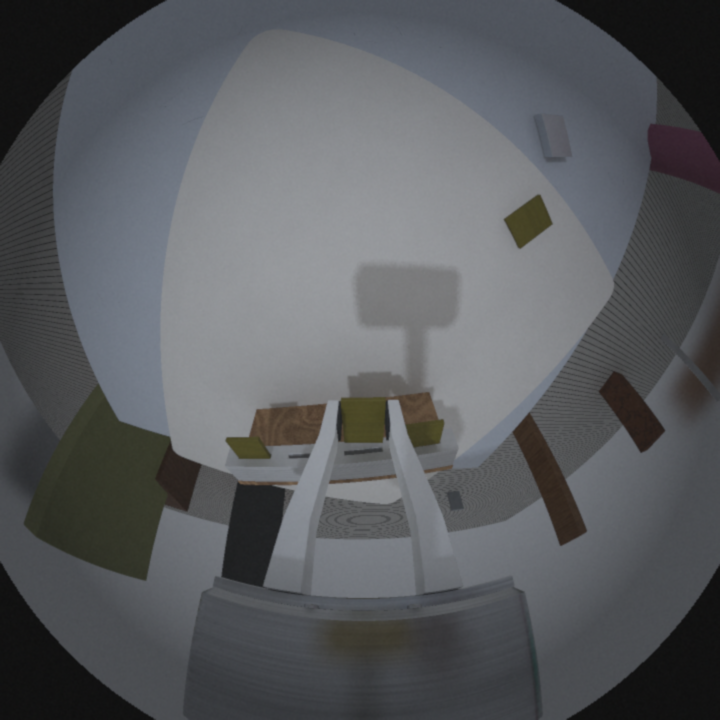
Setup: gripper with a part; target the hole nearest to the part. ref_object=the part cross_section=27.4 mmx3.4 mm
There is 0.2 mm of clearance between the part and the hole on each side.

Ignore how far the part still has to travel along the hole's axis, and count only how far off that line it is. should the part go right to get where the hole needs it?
no
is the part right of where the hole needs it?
yes
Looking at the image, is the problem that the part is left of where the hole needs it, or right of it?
It's right of it.
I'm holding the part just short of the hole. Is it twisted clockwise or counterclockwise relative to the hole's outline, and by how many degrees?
Clockwise, 3 degrees.
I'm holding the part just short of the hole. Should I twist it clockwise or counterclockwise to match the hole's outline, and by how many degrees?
Counterclockwise, 3 degrees.
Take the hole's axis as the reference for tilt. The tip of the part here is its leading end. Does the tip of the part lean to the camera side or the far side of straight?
It leans to the camera side, by 5°.
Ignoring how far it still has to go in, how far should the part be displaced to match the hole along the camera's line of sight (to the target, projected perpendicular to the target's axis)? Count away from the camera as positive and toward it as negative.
-5.3 mm
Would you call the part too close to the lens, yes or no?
No
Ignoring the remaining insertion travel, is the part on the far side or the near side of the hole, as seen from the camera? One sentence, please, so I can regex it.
It is on the far side.
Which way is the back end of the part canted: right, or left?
It's canted right.
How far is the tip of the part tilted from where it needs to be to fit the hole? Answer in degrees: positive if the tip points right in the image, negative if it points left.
-5°
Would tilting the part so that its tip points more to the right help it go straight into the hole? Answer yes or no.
yes
